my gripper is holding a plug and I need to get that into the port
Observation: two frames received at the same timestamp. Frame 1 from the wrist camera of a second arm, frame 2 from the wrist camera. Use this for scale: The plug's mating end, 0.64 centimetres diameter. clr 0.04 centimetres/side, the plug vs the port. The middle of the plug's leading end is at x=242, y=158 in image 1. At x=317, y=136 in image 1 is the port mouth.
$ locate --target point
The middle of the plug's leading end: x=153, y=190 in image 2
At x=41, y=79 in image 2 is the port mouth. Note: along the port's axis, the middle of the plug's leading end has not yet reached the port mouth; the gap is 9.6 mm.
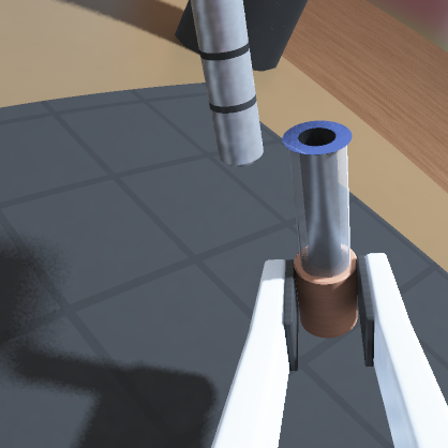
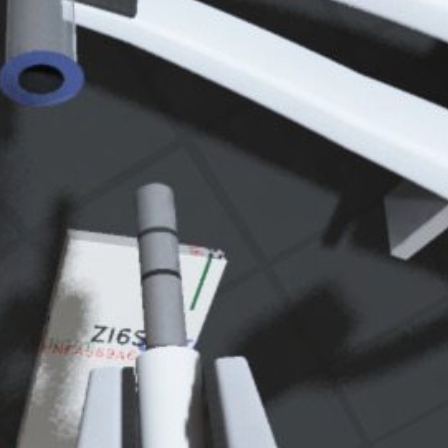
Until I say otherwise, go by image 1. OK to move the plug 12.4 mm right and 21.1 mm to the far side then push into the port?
Yes. It's already straight, so go ahead.
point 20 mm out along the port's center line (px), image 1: x=309, y=34
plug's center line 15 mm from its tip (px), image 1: x=226, y=62
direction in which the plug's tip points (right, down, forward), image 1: [0.09, 0.73, 0.68]
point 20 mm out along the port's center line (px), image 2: x=42, y=185
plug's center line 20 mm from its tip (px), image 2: x=162, y=298
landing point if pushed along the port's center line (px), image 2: x=149, y=143
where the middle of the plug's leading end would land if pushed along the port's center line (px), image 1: x=251, y=211
